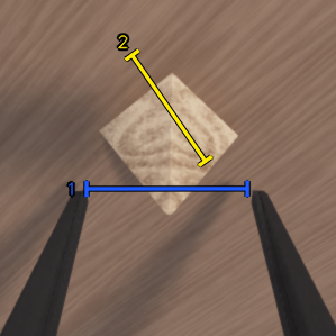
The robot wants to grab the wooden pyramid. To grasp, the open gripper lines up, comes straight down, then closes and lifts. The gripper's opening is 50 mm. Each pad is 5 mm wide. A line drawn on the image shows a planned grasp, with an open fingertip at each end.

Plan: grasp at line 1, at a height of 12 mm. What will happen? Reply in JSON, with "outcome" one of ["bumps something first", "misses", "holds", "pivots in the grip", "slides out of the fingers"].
{"outcome": "slides out of the fingers"}
